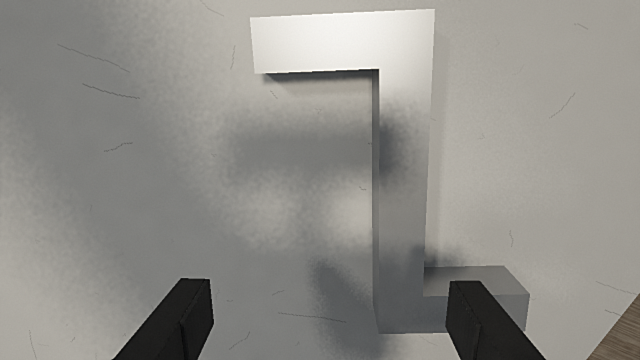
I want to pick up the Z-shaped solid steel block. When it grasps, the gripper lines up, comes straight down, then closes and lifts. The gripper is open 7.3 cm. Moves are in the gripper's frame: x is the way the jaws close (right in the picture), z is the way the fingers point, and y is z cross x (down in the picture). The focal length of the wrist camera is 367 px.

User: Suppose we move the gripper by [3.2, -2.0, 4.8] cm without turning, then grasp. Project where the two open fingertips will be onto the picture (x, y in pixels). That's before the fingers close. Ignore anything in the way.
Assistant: [318, 193] and [493, 194]

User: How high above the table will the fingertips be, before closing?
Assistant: 3.0 cm

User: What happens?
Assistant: The fingers miss it, and close on air.

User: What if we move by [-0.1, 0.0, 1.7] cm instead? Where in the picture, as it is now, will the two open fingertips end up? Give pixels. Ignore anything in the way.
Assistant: [224, 273] and [430, 275]
